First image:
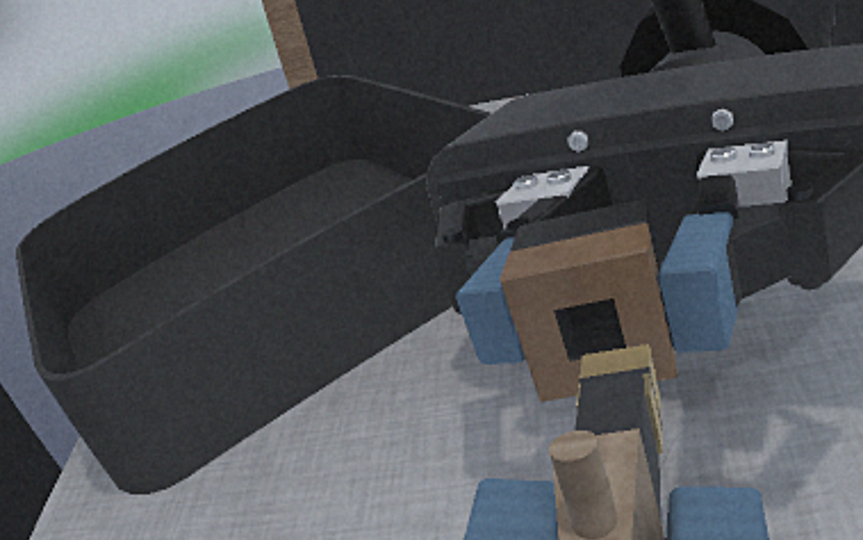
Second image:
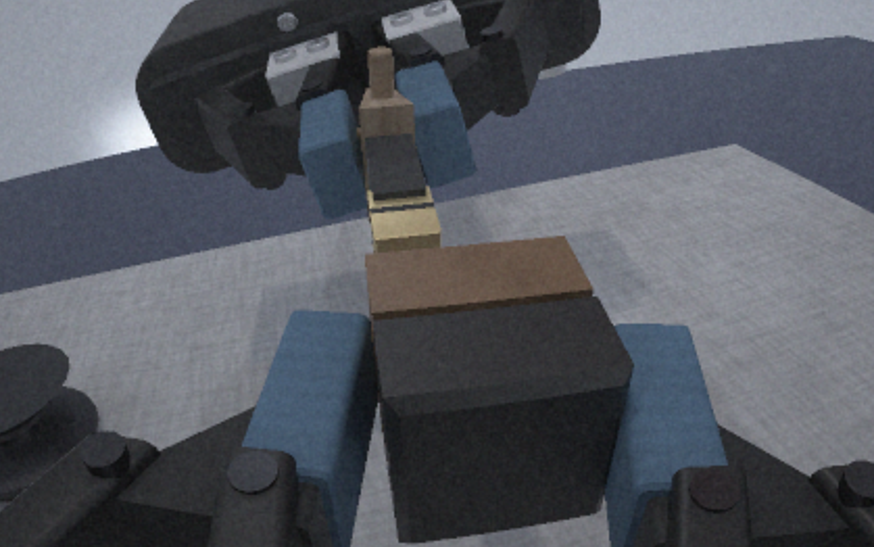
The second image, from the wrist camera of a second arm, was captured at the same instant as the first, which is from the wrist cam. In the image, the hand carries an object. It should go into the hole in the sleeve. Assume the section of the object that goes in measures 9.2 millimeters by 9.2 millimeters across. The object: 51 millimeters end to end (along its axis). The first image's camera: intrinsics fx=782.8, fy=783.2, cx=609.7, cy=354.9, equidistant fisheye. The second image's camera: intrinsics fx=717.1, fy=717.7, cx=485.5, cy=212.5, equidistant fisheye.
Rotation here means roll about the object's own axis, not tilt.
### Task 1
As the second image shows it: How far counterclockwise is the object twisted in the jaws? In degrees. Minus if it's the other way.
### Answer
-13
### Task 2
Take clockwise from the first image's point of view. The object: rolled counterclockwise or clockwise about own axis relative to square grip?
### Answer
Counterclockwise
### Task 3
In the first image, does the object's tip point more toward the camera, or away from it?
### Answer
Away
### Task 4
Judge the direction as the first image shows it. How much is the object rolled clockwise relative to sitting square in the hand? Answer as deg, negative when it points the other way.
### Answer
-13
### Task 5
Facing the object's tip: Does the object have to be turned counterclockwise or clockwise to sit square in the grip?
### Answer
Counterclockwise
